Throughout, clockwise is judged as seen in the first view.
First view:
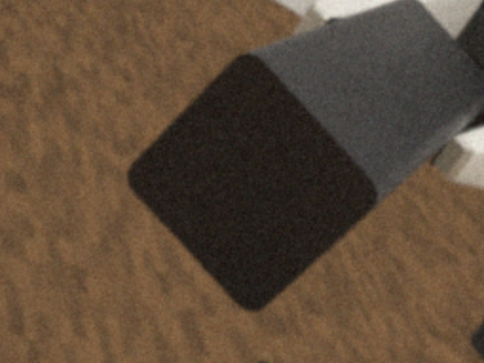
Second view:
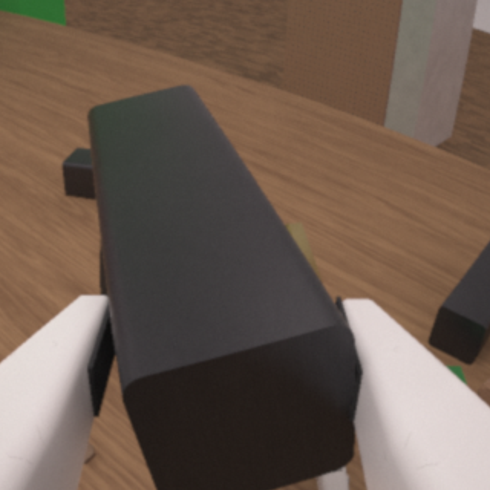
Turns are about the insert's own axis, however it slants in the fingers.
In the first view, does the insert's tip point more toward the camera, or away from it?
Toward
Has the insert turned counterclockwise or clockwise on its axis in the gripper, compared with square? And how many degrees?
9.1 degrees clockwise
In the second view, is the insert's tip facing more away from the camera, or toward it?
Away
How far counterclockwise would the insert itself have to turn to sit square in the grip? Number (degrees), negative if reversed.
9.1
